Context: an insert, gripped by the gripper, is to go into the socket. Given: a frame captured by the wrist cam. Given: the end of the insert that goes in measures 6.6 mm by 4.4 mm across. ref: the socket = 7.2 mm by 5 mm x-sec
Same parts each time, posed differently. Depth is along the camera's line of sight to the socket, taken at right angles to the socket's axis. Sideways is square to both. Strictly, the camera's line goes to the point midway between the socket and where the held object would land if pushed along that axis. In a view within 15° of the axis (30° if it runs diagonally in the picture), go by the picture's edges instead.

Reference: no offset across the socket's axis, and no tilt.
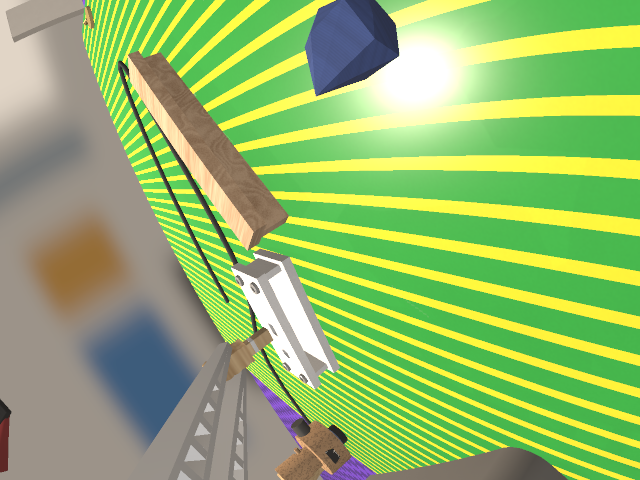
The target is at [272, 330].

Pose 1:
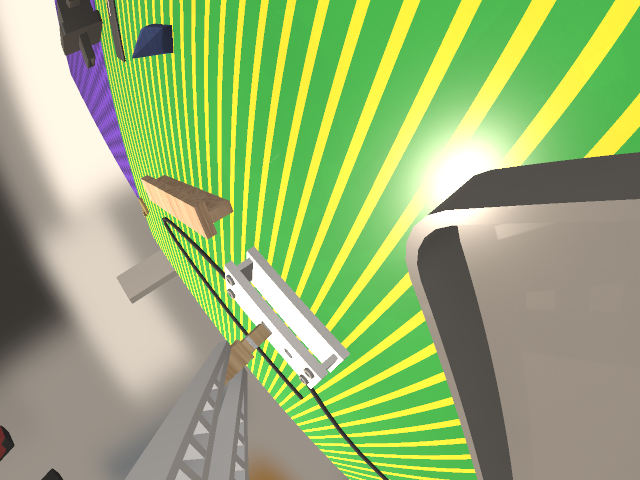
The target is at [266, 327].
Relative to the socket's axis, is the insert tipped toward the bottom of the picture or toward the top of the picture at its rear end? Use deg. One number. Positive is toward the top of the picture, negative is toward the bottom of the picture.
-7

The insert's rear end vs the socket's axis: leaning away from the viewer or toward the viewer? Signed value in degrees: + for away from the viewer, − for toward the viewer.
+4
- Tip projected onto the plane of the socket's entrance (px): [266, 327]
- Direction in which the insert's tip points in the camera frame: [0.67, -0.61, 0.43]

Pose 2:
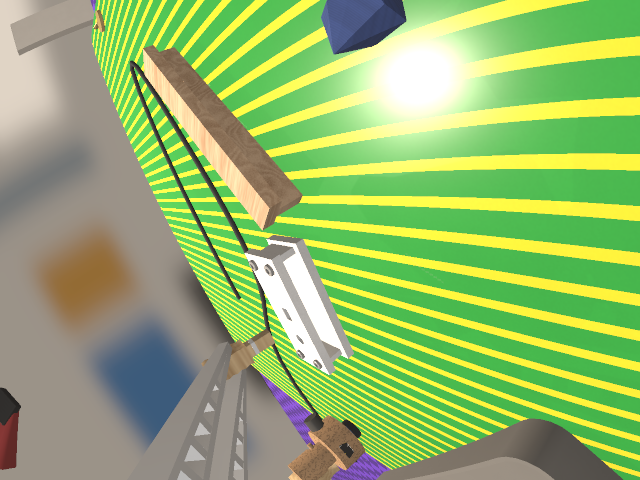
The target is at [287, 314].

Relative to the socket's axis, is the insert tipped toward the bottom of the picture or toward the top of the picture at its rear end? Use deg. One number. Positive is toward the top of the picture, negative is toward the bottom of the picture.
+4

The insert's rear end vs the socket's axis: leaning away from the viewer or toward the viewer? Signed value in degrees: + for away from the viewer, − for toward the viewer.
+5
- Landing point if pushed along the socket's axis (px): [290, 320]
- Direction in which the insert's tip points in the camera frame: [0.79, -0.47, 0.40]

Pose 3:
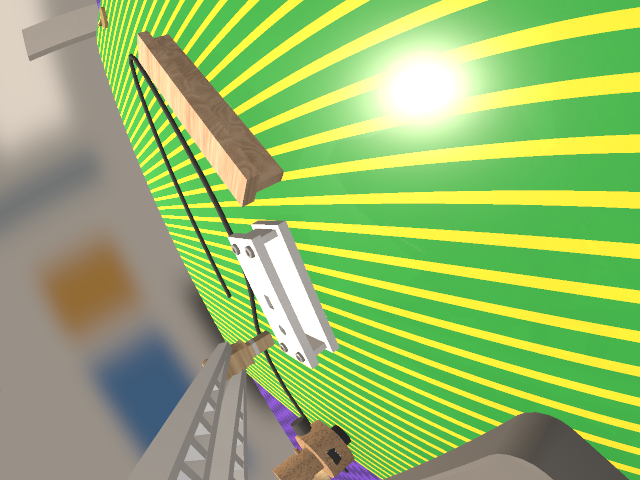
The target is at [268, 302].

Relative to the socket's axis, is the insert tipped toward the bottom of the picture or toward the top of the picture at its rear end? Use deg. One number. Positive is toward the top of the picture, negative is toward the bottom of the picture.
+3

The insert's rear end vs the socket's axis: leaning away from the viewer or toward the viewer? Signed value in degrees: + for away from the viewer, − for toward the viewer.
-1
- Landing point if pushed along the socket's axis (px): [280, 330]
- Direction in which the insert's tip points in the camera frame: [0.76, -0.41, 0.51]

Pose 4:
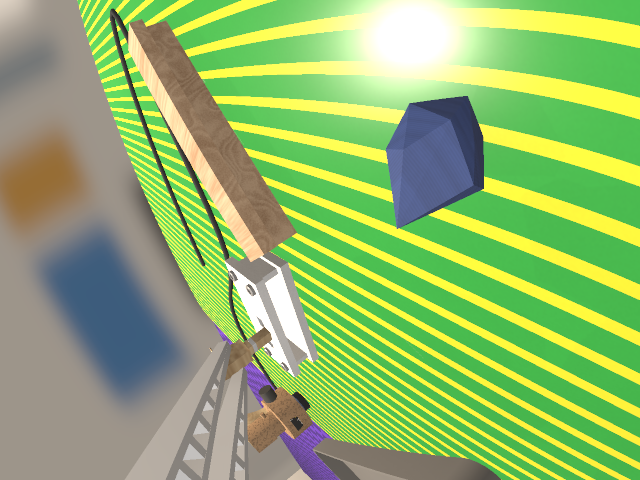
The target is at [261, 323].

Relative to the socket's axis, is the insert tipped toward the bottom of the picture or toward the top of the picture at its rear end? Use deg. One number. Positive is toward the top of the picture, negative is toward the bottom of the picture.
0

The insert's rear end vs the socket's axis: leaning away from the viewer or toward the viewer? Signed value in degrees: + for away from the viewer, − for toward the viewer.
0
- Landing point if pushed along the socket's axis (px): [270, 331]
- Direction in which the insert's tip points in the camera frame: [0.72, -0.49, 0.48]

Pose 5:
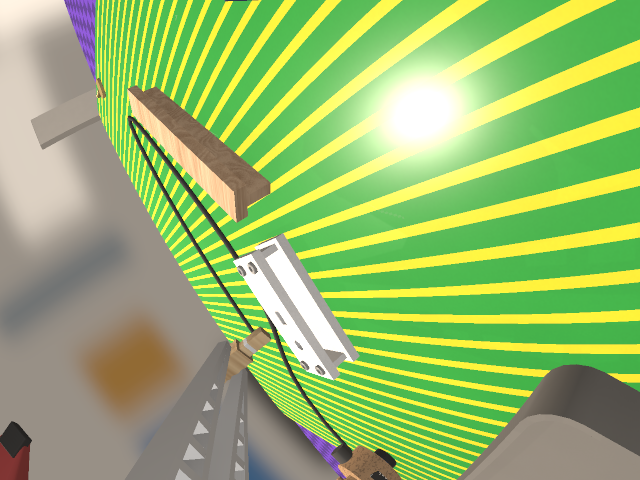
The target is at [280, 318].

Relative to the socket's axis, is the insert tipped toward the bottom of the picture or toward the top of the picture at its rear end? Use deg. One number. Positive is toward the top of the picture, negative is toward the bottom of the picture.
-1

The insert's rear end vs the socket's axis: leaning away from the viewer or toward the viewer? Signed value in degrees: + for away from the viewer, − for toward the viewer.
+32
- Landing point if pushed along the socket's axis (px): [283, 319]
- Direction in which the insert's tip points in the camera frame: [0.77, -0.64, -0.03]

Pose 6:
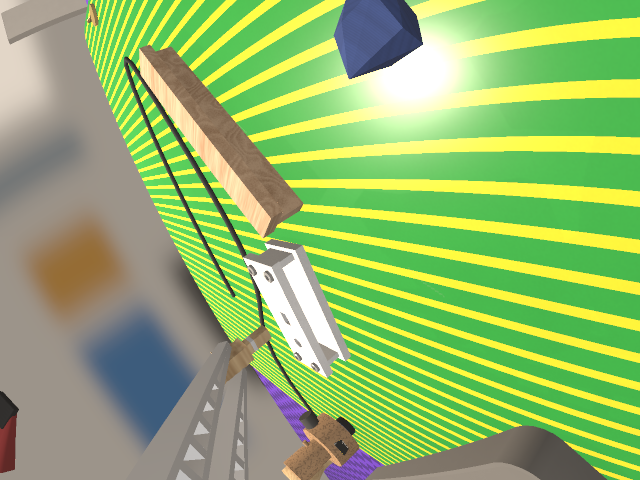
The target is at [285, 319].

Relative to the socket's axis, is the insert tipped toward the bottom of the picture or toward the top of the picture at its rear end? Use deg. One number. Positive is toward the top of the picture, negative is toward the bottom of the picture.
-2

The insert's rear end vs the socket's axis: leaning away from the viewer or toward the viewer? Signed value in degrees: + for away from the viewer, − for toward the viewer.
-1
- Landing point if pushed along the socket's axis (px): [283, 318]
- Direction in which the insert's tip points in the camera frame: [0.69, -0.53, 0.50]

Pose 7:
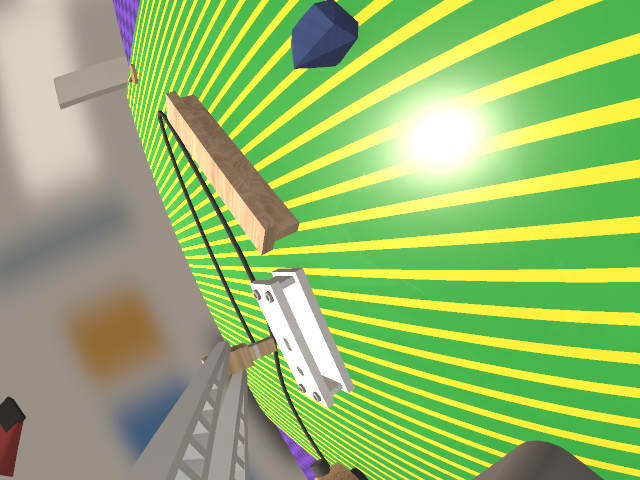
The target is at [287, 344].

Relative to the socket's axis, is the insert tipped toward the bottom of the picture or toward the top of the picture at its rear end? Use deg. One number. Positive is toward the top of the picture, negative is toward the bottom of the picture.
+7
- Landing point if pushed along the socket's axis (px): [283, 337]
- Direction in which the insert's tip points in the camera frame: [0.82, -0.26, 0.50]
